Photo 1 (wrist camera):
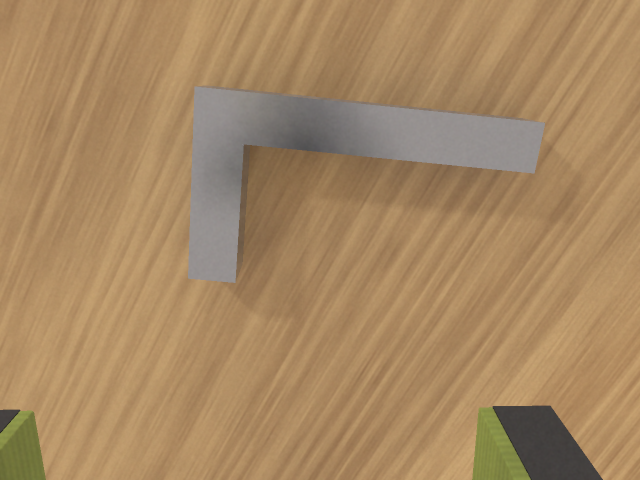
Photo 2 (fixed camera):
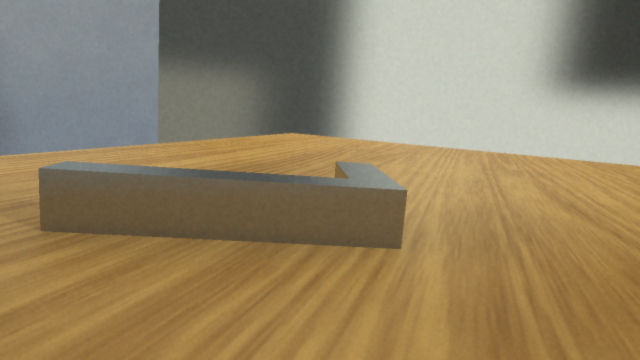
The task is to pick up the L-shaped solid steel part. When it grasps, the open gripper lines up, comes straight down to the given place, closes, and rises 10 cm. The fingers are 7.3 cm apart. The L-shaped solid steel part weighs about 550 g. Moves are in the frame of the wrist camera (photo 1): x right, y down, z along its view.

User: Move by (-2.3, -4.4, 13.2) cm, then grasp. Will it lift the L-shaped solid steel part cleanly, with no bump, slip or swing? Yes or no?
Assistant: Yes
